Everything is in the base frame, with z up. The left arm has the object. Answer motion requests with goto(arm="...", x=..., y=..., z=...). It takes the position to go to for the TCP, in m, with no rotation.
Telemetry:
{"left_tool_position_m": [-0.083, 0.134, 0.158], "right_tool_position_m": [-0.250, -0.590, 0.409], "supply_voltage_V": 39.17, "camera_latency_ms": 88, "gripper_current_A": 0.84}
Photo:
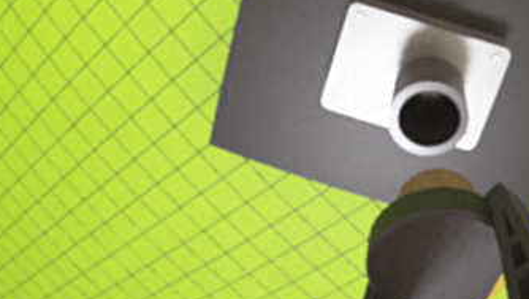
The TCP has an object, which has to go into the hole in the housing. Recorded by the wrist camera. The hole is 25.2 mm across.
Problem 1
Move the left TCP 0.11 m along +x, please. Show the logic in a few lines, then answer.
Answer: Now at [-0.083, 0.134, 0.158]
Move by [0.110, 0.000, 0.000]
x: -0.083 + 0.110 = 0.027
y: 0.134 + 0.000 = 0.134
z: 0.158 + 0.000 = 0.158
Answer: goto(arm="left", x=0.027, y=0.134, z=0.158)
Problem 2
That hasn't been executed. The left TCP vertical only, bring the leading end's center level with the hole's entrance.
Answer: goto(arm="left", x=-0.083, y=0.134, z=0.086)
